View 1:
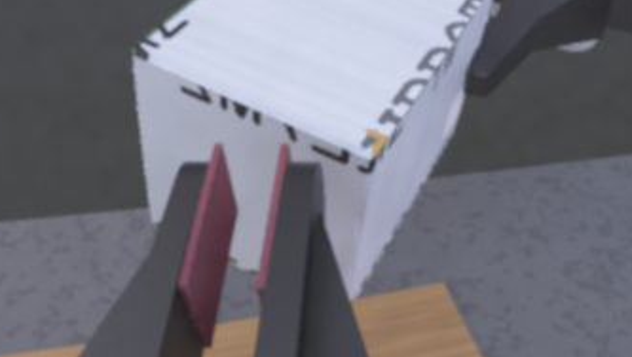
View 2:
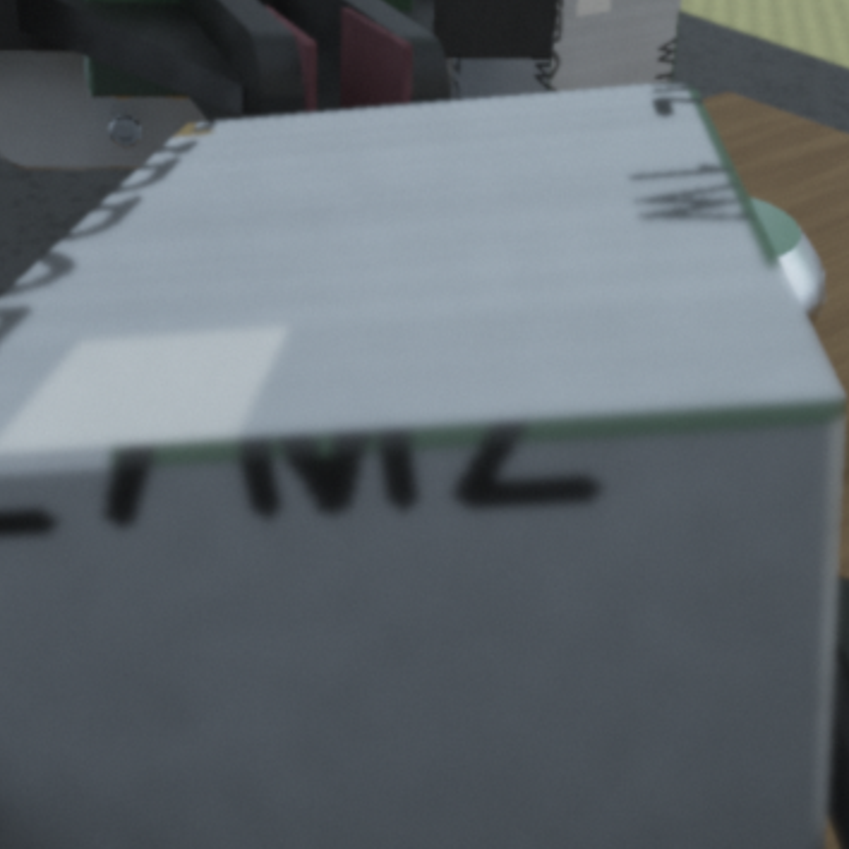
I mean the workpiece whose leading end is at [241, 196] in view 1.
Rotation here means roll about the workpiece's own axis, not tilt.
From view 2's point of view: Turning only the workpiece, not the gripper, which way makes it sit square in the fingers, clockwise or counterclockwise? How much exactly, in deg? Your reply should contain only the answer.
7° clockwise

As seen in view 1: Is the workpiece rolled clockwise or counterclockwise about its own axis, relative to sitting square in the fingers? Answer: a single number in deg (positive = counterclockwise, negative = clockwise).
-7

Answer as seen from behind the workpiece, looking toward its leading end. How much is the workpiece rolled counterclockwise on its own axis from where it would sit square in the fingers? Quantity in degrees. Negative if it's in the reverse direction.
7

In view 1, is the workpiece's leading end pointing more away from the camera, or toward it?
toward

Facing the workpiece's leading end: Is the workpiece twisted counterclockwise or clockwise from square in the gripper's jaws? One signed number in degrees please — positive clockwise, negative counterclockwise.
7
